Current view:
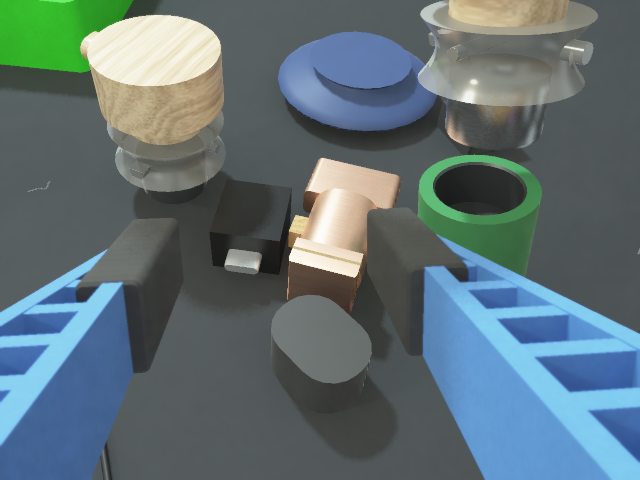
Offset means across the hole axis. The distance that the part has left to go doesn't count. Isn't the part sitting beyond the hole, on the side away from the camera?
No
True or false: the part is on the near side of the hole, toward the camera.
True
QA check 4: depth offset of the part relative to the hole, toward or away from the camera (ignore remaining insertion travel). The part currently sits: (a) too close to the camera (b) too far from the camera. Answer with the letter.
a
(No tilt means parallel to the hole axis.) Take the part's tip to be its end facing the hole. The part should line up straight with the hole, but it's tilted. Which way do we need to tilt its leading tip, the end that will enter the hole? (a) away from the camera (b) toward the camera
a
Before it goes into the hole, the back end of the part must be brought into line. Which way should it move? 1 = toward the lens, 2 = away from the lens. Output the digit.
1
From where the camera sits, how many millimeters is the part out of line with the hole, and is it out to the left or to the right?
2 mm, to the right
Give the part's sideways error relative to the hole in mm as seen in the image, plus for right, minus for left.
+2 mm
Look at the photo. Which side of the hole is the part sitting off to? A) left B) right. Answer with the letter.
B
